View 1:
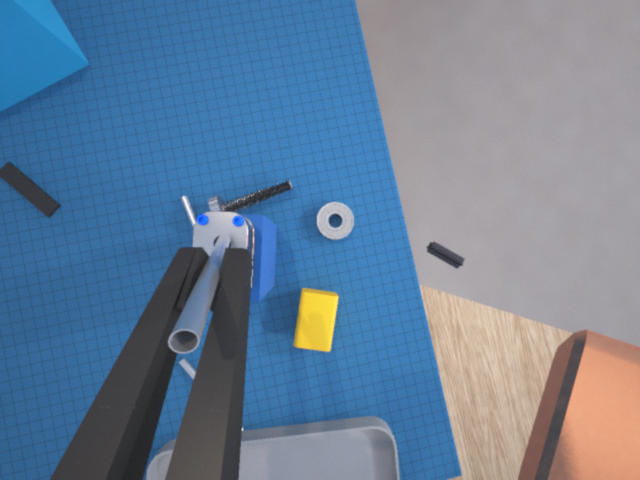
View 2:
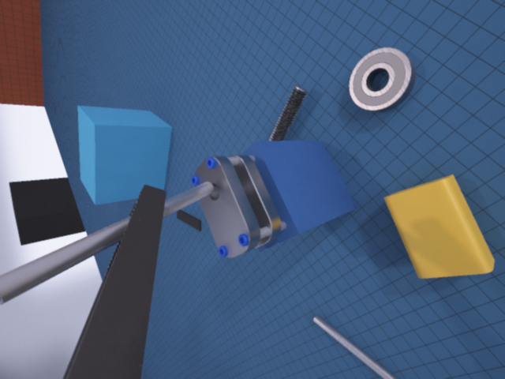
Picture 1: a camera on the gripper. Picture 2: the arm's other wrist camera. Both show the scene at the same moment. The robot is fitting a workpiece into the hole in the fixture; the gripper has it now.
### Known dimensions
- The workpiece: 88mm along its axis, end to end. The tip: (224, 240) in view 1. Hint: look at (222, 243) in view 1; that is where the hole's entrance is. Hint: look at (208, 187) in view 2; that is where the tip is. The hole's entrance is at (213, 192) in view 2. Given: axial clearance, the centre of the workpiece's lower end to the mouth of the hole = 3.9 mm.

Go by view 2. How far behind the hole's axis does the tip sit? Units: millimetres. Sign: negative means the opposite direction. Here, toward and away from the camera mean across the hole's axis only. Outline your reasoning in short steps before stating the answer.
View 2: tip at (208, 187), hole at (213, 192)
View 1: tip at (224, 240), hole at (222, 243)
Let g be the gap along the axis, d the offset away from view 2's camera, and s the offset downward in view 2
s ≈ -2.8 mm
In view 2 it looks 2.3 mm out along the axis: 0.82 g + 0.58 d + 0.01 s = 2.3
In view 1 it looks -0.9 mm out along the axis: 0.32 g + 0.89 d + 0.31 s = -0.9
Solving: g = 3.8 mm, d = -1.4 mm
Answer: -1.4
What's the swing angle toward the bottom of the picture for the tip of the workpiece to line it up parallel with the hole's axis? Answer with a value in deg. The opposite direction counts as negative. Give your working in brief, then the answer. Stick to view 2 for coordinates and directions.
Tip at (208, 187)
50 mm back along its center line: (129, 226)
If it were straight, that would be at (103, 204)
The difference has a component of 25.1 px toward the bottom of the picture
At about 2.65 px/mm, that's 25.1 / 2.65 = 9.5 mm
Its tail end leans asin(9.5 / 50) = 11° that way, so its tip points toward the top of the picture
Answer: +11
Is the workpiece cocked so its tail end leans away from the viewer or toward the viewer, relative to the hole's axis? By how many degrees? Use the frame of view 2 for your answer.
toward, 18°
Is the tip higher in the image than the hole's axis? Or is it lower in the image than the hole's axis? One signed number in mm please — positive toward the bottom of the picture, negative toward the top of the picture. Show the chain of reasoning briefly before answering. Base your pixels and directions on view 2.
Tip at (208, 187), hole at (213, 192)
Gap along the axis ≈ 3.9 mm
Pushed straight in, it lands at (214, 186)
Its miss has a component of 5.2 px toward the top of the picture
Scale that way ≈ 1.85 px/mm
Offset = 5.2 / 1.85 = 2.8 mm
Answer: -2.8
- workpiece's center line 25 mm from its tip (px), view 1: (218, 254)
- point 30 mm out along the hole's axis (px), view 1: (199, 242)
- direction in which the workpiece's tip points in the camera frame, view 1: [-0.26, -0.26, 0.93]
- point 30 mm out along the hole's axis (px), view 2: (161, 201)
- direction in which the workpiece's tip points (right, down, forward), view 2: [0.42, -0.28, 0.86]
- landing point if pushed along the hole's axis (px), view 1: (226, 240)
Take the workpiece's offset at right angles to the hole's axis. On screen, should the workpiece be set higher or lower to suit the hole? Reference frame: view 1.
lower
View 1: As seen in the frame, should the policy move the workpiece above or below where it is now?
Below
